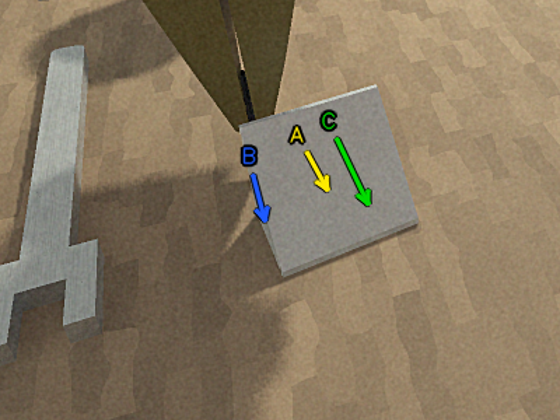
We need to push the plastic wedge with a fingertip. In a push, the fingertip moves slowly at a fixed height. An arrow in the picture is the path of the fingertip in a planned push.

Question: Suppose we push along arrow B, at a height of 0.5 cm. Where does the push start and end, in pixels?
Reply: From (253, 175) to (264, 220)

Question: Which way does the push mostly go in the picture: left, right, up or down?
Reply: down

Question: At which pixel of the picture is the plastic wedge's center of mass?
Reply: (328, 180)

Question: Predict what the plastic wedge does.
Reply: It slides, and turns counterclockwise by about 40° (seen from above).
